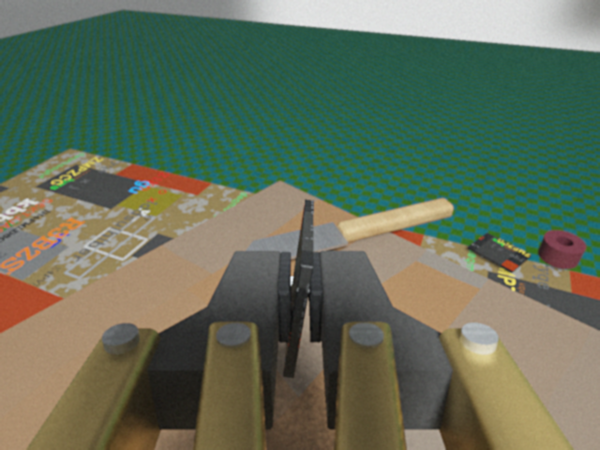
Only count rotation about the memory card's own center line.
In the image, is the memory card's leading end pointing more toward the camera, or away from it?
Away
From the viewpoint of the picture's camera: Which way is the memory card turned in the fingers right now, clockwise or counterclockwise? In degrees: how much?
8° clockwise
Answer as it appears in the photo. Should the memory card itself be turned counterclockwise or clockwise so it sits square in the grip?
Counterclockwise
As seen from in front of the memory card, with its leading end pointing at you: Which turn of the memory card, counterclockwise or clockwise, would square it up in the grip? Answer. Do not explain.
Clockwise
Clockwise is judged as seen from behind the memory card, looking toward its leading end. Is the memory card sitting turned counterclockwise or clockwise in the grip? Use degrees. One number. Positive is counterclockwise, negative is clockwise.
-8
